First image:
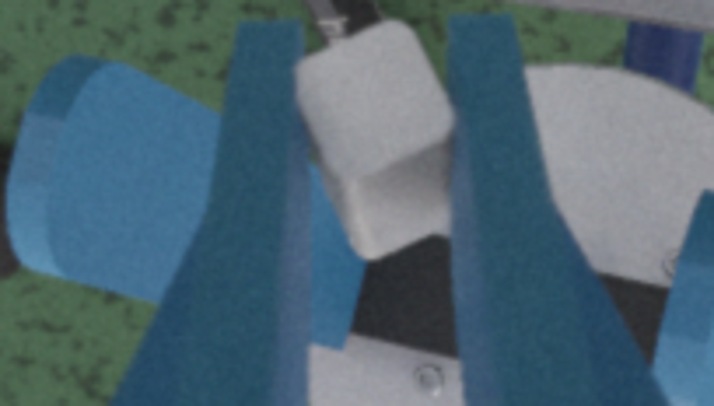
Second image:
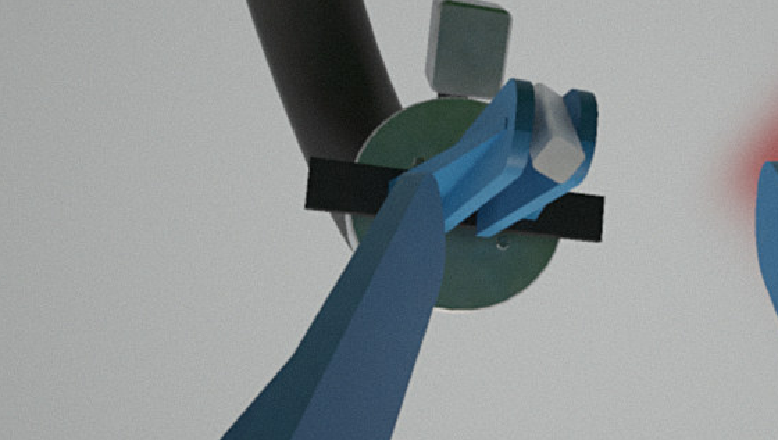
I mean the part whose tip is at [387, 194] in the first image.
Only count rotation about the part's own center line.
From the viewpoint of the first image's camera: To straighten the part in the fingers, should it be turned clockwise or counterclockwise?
Clockwise

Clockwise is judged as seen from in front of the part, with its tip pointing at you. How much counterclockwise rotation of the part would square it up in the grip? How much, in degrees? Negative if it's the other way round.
23.7

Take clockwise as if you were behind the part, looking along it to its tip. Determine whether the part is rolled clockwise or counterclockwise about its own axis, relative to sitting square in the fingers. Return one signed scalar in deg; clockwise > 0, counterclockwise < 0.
-23.7

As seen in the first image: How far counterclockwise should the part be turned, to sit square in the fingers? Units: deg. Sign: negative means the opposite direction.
-23.7
